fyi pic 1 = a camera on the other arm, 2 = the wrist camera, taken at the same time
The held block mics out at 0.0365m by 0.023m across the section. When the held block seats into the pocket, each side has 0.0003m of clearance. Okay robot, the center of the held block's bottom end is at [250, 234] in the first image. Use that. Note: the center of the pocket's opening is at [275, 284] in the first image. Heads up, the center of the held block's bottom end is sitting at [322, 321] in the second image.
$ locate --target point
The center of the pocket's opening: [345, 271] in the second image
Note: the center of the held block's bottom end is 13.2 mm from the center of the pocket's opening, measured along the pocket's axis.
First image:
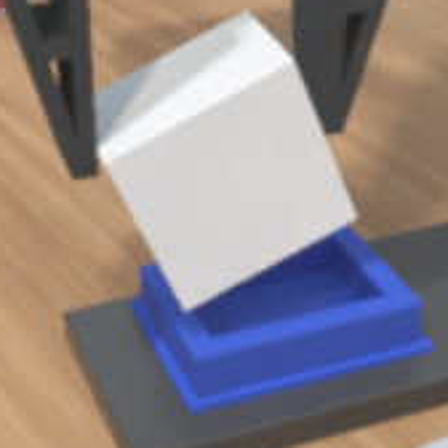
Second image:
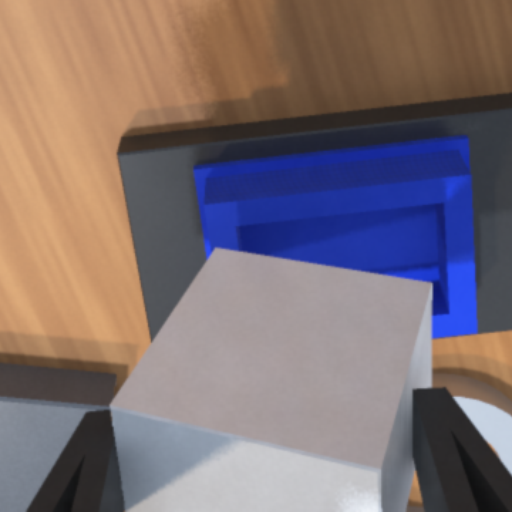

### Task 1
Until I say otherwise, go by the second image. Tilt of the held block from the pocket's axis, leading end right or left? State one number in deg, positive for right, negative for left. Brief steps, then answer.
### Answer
Leading end at [322, 321]
30 mm back along its center line: [261, 462]
If it were straight, that would be at [343, 466]
The difference has a component of 80.3 px left
At about 7.35 px/mm, that's 80.3 / 7.35 = 10.9 mm
Its tail end leans asin(10.9 / 30) = 21° that way, so its leading end points right
Final answer: +21
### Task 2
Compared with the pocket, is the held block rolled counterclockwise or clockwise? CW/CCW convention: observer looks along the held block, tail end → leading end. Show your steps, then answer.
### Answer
Across its leading end, its midline runs from [221, 303] to [432, 341]
Matched to the pocket, that would run from [221, 307] to [431, 336]
So it's rolled about 3° clockwise
Final answer: clockwise
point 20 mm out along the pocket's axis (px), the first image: [276, 198]
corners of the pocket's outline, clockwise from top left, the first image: [169, 273], [333, 236], [387, 295], [211, 338]
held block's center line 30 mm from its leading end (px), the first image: [193, 114]
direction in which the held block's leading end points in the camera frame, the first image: [0.40, 0.72, 0.57]
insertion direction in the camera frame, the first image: [0.05, 0.85, 0.52]
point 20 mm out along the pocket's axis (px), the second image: [360, 345]
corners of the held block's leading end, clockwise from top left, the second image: [216, 246], [432, 281], [431, 399], [225, 356]
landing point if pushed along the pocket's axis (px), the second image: [315, 274]
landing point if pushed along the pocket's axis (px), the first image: [250, 290]
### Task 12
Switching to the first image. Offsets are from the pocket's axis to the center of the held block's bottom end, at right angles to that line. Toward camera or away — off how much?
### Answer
2.1 mm toward the camera.
